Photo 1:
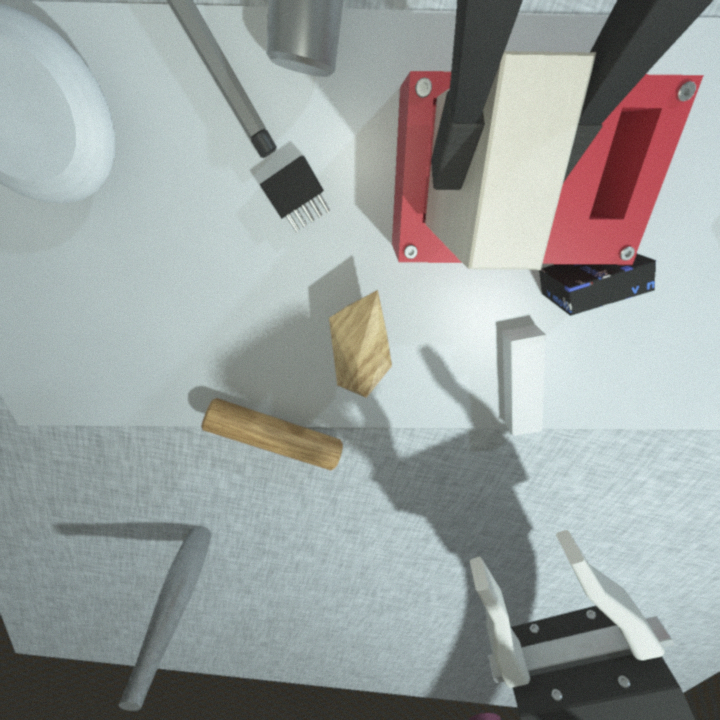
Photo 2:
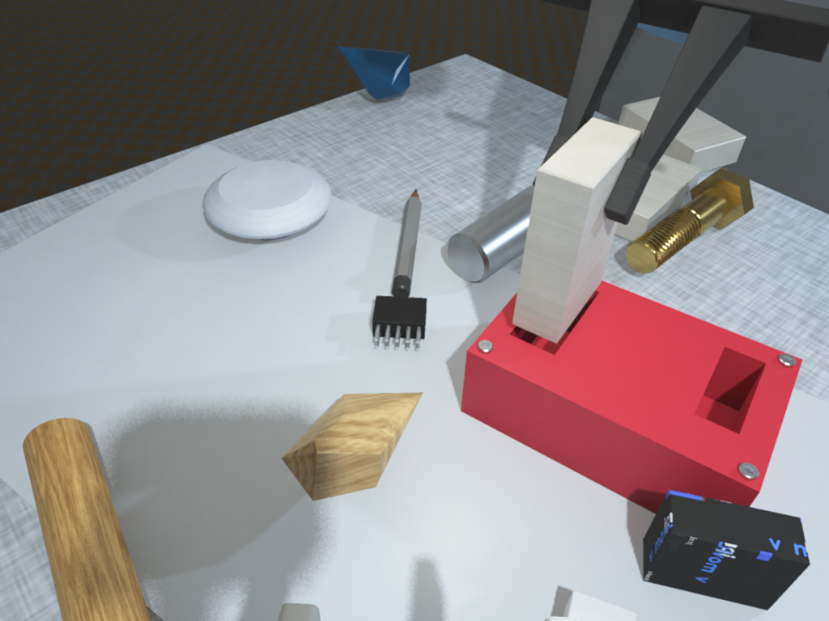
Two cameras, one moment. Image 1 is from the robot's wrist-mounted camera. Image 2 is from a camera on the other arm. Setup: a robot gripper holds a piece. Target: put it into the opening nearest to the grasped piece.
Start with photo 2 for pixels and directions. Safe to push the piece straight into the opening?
Yes. It's lined up and straight, so guide it straight in.
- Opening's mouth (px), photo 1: x=451, y=165
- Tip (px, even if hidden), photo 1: x=454, y=165
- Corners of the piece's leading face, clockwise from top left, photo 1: x=438, y=99, x=486, y=100, x=468, y=222, x=426, y=222
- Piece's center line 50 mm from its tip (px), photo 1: x=492, y=170
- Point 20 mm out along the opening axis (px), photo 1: x=463, y=166
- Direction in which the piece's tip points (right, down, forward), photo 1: [-0.01, -0.49, 0.87]
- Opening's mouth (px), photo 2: x=556, y=312
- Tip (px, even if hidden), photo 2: x=558, y=303
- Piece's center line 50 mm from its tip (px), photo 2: x=579, y=206
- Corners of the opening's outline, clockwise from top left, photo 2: x=557, y=275, x=599, y=292, x=554, y=355, x=509, y=334
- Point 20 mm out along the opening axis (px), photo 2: x=563, y=277
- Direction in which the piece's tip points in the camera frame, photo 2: [-0.01, 0.73, 0.68]
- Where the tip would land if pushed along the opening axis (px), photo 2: x=556, y=312
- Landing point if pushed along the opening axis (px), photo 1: x=451, y=165
